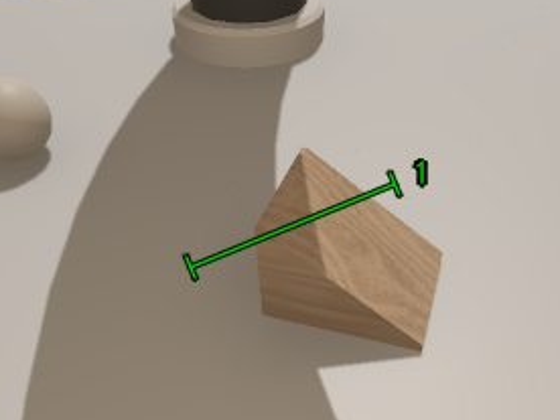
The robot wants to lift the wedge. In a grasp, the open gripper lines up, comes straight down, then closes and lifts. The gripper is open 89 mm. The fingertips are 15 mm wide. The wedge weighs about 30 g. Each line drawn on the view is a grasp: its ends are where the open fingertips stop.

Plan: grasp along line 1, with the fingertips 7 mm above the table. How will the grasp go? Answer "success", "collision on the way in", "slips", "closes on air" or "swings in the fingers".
slips
